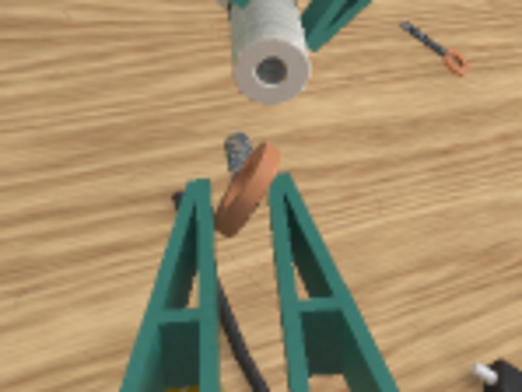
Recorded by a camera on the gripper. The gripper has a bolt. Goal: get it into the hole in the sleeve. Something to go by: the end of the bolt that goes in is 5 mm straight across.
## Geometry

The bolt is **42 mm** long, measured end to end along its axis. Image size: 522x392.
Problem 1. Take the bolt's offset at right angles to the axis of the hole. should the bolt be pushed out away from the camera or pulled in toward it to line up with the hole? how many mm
pulled in toward the camera, 10.3 mm

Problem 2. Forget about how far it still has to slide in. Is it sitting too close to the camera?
No

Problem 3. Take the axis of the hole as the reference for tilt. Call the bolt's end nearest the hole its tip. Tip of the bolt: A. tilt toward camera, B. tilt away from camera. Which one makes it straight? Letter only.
A

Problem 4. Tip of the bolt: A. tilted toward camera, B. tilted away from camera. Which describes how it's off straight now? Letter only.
B
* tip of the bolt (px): [237, 144]
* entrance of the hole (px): [271, 72]
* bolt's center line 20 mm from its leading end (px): [242, 168]
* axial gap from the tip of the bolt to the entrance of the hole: 7.2 mm
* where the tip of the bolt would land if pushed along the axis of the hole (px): [235, 122]
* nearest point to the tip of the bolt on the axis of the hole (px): [274, 92]
